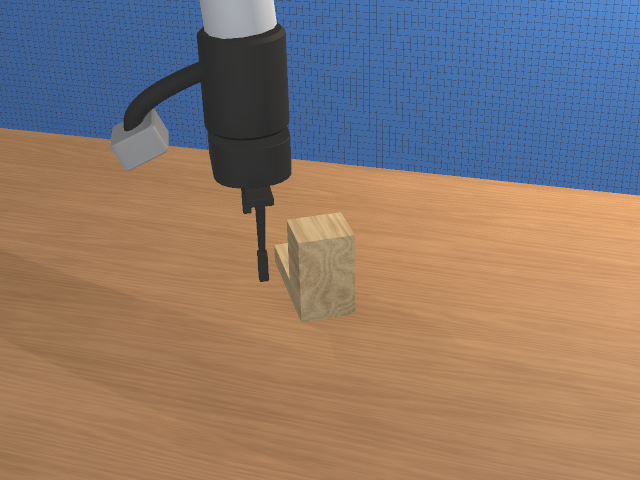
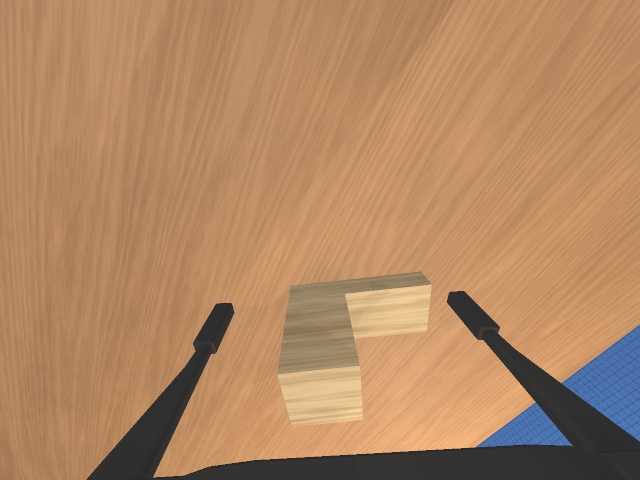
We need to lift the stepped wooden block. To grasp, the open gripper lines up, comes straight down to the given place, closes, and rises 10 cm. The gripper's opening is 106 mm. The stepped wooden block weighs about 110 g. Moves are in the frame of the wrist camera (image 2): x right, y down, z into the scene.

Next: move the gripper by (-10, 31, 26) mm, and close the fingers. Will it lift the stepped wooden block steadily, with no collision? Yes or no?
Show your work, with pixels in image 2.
Open fingertips: (233, 345) and (406, 336)
Their height above the table: 47 mm
Way in: clear.
The fingers overlap it by 26 mm from their tips.
Width at the pads: 40 mm
Once gripped, the pads press on it head-on.
Weight: about 110 g
Center of mass: (339, 331), 19 mm horizontally from the middle of where it's gripped
The pads can hold that.
Answer: Yes

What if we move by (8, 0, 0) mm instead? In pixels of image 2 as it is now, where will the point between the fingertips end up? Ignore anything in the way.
(356, 302)
